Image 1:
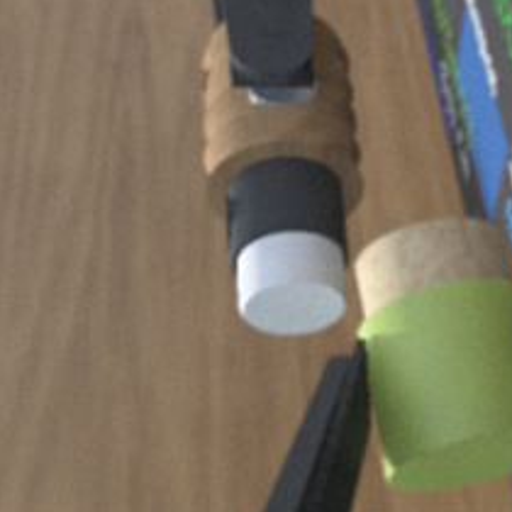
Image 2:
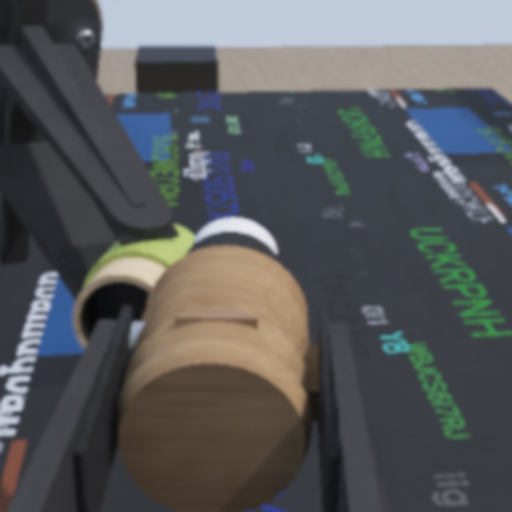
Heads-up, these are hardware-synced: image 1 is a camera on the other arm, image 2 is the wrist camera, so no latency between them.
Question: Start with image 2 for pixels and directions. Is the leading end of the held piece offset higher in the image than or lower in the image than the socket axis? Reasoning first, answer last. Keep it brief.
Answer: Tip at (234, 257), socket at (123, 323)
Gap along the axis ≈ 5.2 mm
Pushed straight in, it lands at (238, 248)
Its miss has a component of 80.3 px toward the top of the picture
Scale that way ≈ 4.69 px/mm
Offset = 80.3 / 4.69 = 17.1 mm
Answer: Higher

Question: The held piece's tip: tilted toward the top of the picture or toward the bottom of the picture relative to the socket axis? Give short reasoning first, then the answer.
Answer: Tip at (234, 257)
50 mm back along its center line: (215, 414)
If it were straight, that would be at (170, 380)
The difference has a component of 33.6 px toward the bottom of the picture
At about 6.57 px/mm, that's 33.6 / 6.57 = 5.1 mm
Its rear end leans asin(5.1 / 50) = 6° that way, so its tip points toward the top of the picture
Answer: Up

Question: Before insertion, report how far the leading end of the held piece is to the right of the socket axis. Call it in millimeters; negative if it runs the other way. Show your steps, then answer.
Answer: Tip at (234, 257), socket at (123, 323)
Gap along the axis ≈ 5.2 mm
Pushed straight in, it lands at (238, 248)
Its miss has a component of 118.3 px right
Scale that way ≈ 4.92 px/mm
Offset = 118.3 / 4.92 = 24.0 mm
Answer: 24.0
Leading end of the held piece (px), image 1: (294, 308)
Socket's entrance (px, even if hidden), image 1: (430, 255)
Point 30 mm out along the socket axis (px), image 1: (389, 85)
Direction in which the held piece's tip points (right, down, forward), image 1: [0.18, 0.83, -0.53]
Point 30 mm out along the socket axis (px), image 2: (72, 395)
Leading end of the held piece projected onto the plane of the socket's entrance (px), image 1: (299, 338)

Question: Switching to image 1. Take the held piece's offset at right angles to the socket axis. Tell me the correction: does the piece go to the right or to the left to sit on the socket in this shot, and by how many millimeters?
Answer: To the right, 21.4 millimeters

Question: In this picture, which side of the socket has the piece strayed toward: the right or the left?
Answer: It has strayed toward the left.
